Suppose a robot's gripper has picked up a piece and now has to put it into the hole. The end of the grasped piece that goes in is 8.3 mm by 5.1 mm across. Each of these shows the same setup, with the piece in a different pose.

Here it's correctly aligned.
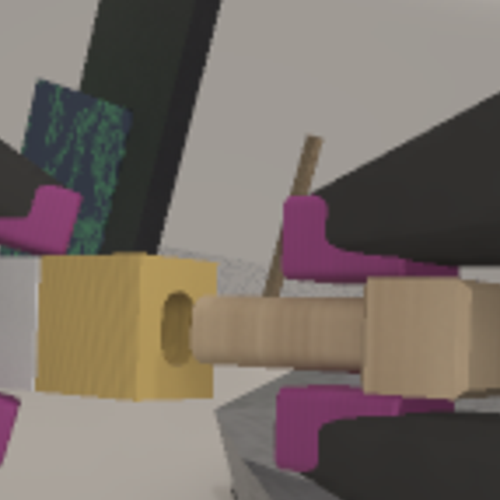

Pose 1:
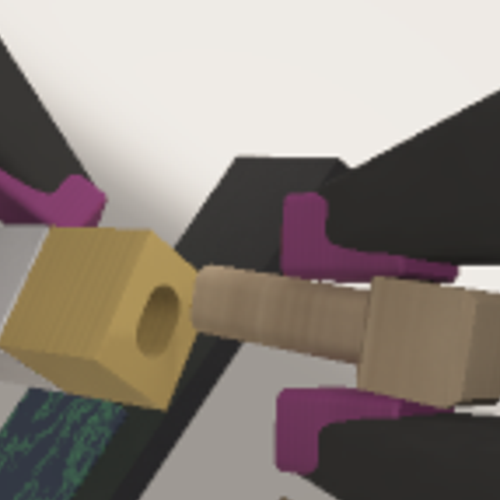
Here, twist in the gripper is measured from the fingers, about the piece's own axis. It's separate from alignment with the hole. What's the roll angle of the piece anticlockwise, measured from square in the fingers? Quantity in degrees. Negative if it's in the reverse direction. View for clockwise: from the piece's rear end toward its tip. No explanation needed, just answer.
0
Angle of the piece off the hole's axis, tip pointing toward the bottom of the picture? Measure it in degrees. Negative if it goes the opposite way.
-4
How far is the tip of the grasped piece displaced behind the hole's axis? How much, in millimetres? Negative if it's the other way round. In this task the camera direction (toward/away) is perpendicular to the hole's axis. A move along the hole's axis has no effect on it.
2.6
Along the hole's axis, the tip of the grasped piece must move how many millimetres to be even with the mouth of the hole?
4.7 mm

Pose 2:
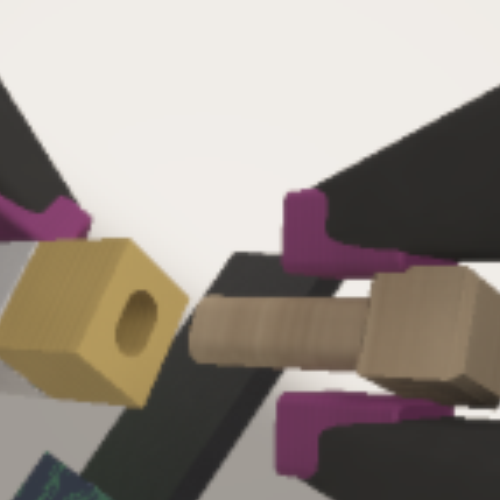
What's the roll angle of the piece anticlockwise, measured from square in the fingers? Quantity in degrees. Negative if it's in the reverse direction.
-16
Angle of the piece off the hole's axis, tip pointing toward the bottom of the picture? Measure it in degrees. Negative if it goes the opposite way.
0
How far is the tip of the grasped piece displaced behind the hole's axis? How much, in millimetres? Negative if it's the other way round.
-2.9
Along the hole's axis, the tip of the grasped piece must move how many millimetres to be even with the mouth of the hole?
13.7 mm

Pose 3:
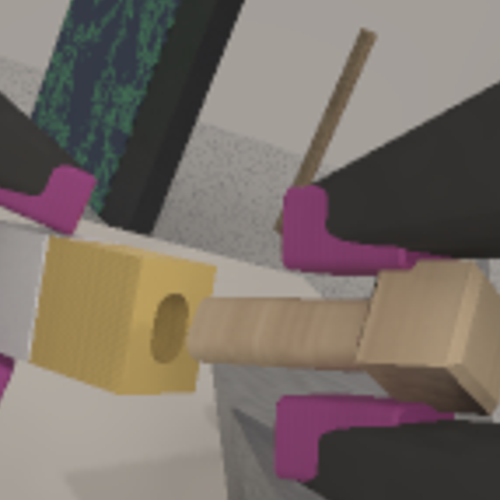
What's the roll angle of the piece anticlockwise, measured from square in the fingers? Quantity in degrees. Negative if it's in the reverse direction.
-26
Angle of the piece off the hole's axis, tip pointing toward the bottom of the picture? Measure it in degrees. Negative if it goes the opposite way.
10
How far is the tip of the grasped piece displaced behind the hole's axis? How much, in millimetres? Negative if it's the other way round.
-4.0
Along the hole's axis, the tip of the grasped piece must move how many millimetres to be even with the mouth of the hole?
8.7 mm
